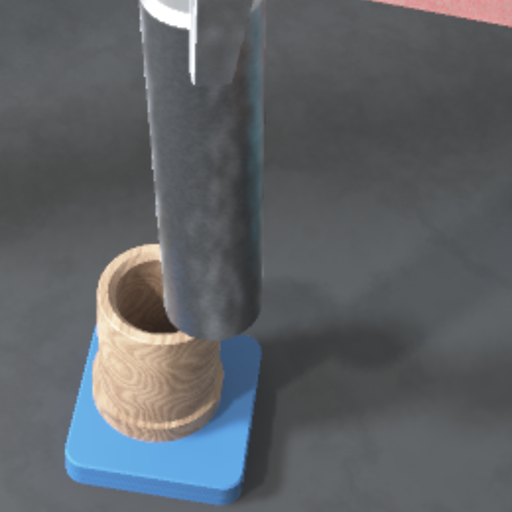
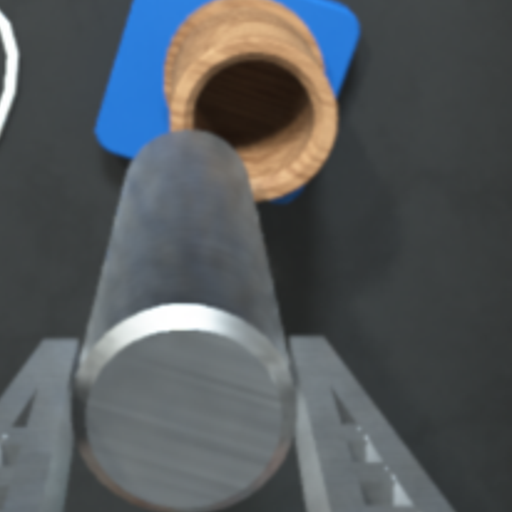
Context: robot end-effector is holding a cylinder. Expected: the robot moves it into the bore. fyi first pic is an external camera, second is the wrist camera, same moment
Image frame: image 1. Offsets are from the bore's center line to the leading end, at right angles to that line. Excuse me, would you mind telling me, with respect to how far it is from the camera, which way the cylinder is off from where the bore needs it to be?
Too near the camera

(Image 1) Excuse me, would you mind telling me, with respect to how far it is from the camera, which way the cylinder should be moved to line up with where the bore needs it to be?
Farther from the camera

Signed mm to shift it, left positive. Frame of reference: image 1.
15.0 mm

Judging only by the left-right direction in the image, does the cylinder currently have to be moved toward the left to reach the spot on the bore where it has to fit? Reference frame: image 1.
Yes

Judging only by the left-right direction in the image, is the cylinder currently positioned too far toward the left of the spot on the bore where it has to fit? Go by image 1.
No

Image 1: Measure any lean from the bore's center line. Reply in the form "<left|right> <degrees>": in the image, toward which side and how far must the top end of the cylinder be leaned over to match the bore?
right 5
